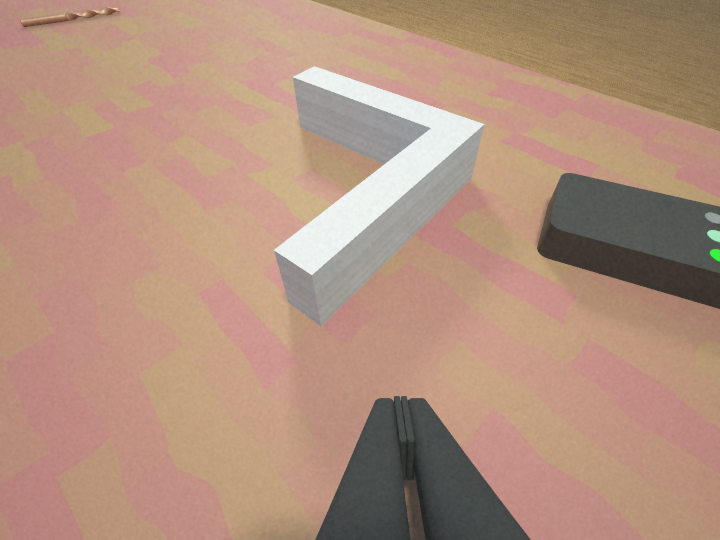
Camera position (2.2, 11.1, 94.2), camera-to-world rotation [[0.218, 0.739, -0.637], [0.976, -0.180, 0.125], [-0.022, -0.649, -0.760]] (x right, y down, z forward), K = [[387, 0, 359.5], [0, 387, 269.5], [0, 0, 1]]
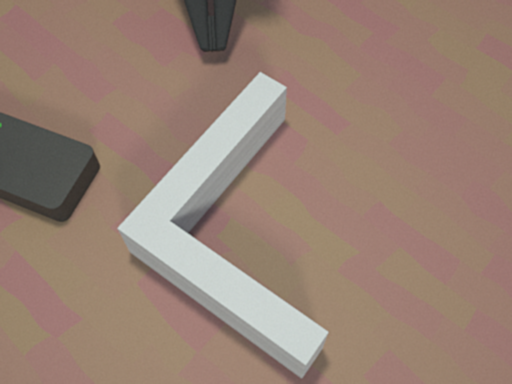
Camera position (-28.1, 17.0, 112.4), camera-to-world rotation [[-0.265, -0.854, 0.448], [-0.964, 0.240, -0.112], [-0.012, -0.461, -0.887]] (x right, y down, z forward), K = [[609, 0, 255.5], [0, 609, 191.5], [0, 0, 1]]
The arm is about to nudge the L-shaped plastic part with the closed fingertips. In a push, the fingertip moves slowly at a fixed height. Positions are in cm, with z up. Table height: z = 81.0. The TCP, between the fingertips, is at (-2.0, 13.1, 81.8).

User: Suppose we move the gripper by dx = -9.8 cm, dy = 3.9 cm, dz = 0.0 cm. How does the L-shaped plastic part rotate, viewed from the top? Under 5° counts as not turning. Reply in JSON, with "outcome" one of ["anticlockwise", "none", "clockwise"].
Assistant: {"outcome": "none"}

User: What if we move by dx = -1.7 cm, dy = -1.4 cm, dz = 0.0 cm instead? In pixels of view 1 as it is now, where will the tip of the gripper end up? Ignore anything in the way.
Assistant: (347, 374)

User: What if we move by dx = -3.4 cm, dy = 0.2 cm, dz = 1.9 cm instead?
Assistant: (379, 292)

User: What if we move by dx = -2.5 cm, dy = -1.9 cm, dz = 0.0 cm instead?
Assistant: (327, 356)
